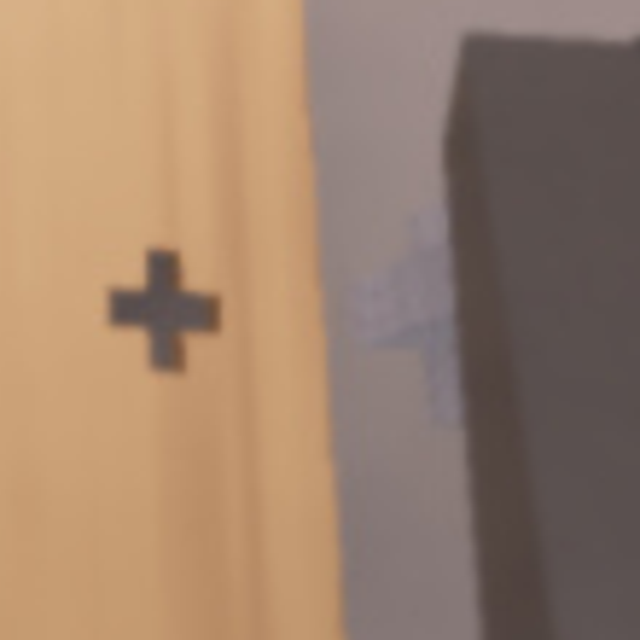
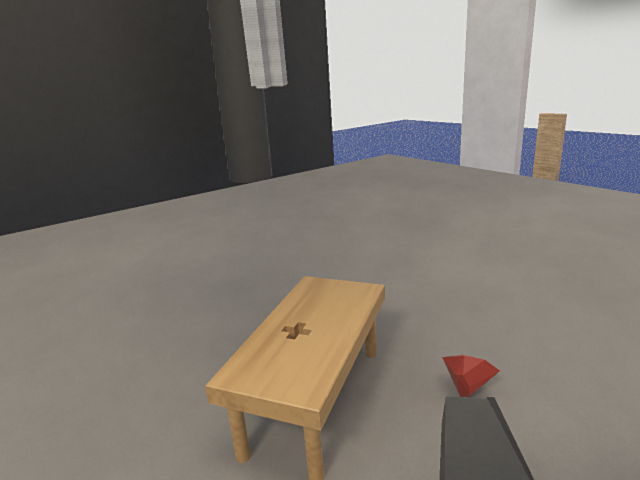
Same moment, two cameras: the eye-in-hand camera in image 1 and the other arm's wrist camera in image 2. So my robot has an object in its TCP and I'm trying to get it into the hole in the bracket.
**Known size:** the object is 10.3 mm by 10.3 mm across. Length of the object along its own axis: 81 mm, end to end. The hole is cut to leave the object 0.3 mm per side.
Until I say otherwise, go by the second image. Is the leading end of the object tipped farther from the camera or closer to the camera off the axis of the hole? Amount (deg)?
farther, 6°
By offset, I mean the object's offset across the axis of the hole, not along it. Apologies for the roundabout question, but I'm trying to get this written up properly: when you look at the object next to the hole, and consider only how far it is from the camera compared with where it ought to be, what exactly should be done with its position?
Move it farther from the camera
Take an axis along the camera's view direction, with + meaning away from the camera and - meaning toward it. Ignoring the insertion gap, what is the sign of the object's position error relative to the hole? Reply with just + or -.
-
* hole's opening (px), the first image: (164, 310)
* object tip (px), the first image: (444, 322)
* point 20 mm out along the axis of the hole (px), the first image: (207, 316)
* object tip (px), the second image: (269, 85)
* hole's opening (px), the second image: (296, 330)
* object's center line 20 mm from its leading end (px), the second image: (260, 8)
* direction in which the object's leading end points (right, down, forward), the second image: [0.06, 0.88, 0.46]
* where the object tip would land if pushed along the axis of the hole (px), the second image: (294, 332)
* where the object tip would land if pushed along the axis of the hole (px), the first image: (164, 294)
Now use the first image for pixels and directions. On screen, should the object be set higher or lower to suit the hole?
lower
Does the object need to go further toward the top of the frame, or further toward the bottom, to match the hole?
Further toward the bottom
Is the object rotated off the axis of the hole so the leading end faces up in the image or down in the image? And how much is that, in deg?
down, 6°
